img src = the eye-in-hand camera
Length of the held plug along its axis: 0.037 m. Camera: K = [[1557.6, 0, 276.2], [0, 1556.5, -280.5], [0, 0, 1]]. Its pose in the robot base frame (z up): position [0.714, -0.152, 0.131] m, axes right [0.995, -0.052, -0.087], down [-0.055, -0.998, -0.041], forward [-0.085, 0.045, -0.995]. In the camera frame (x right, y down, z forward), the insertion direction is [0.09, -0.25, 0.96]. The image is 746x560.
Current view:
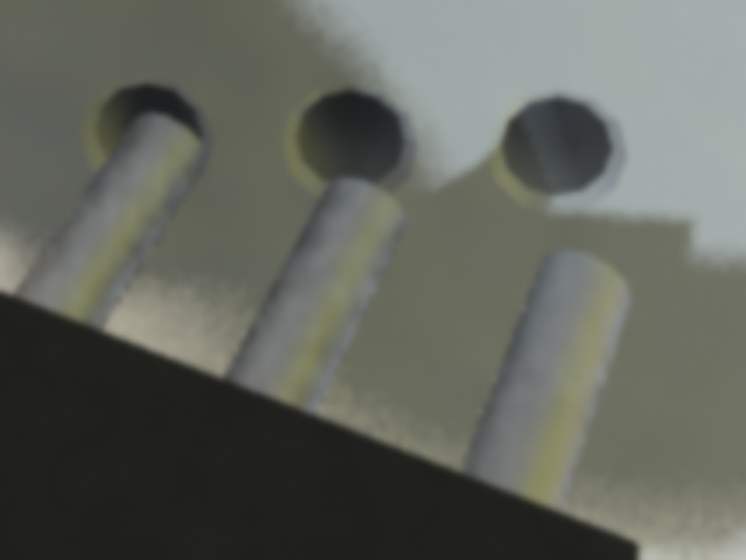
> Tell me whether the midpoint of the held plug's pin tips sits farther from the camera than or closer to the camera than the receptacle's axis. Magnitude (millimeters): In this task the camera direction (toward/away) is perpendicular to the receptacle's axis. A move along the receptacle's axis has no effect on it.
Closer, 0.8 mm

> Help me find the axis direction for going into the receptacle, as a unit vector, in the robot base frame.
[0.02, 0.29, -0.96]

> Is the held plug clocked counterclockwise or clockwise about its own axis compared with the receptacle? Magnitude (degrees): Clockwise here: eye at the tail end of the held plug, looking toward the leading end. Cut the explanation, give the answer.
Clockwise, 2 deg

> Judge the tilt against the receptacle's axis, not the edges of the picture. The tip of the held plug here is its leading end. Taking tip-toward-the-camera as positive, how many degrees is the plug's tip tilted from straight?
21 degrees

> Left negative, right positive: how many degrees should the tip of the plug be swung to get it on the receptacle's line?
-20°

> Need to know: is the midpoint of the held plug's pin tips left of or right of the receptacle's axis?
Right

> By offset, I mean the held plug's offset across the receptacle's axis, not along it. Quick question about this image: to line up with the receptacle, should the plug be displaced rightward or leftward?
It should be displaced leftward.

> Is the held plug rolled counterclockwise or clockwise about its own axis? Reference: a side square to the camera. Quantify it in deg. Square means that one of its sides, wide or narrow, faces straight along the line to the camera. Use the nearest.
Counterclockwise, 19 deg

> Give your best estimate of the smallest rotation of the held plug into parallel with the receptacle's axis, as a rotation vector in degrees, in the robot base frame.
[-18, 22, 6]

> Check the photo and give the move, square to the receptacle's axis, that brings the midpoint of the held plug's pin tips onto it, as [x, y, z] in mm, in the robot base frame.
[-1.2, -0.6, -0.2]
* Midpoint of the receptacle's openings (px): (349, 145)
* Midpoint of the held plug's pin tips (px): (364, 210)
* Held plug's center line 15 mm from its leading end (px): (239, 455)
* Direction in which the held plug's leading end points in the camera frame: [0.43, -0.53, 0.73]
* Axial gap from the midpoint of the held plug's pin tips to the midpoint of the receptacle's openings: 7.9 mm
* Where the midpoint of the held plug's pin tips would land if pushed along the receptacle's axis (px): (369, 135)
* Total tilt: 29 deg
